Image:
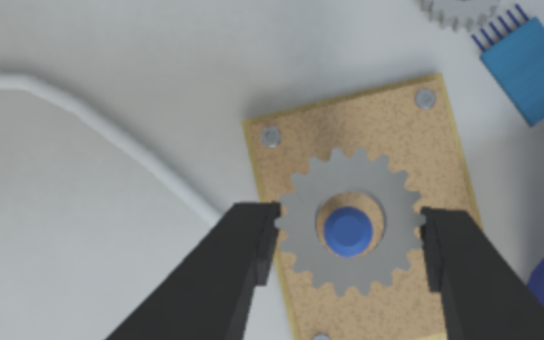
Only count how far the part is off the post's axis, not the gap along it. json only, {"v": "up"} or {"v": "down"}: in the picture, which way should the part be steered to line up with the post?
{"v": "down"}
